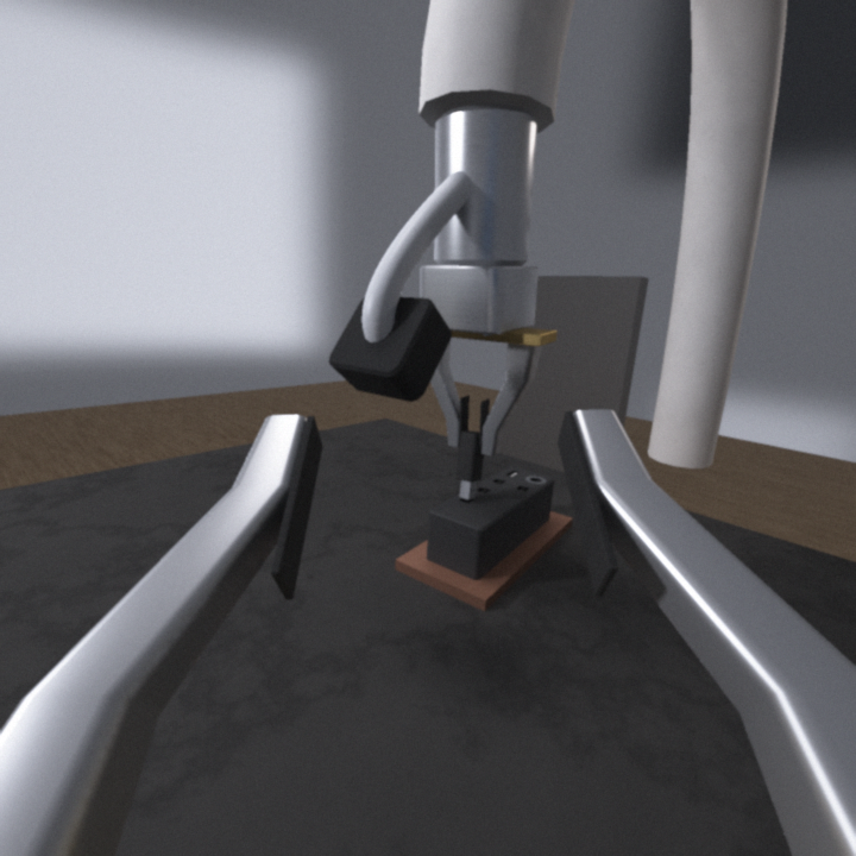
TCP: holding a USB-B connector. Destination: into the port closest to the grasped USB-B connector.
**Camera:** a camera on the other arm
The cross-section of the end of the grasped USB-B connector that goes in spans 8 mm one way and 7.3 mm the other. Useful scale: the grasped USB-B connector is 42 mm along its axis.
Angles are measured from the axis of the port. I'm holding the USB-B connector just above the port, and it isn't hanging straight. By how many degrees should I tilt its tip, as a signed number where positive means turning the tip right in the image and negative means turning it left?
2°
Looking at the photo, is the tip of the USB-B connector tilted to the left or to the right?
To the left.
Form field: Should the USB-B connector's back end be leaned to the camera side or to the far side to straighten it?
The back end should be leaned 9° to the camera side.
